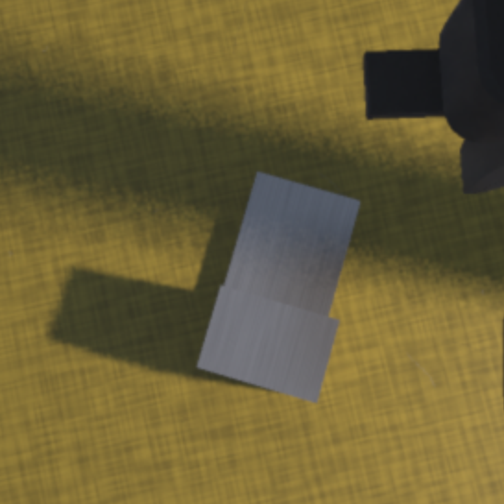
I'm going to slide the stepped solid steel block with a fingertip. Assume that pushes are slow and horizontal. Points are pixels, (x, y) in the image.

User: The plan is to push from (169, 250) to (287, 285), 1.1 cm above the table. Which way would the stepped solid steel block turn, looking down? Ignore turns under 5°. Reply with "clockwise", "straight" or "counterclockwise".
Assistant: clockwise
